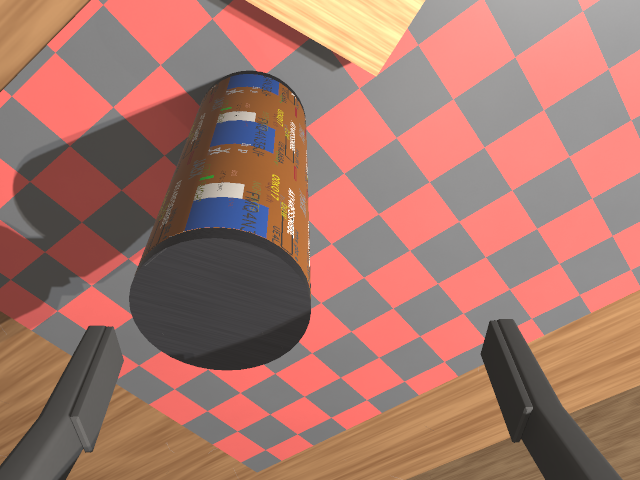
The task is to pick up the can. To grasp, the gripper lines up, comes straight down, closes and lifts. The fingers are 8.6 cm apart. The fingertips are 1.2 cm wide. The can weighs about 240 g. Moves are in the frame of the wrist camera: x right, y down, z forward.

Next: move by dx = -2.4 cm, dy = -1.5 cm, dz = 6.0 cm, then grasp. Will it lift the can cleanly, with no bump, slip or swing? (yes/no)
yes
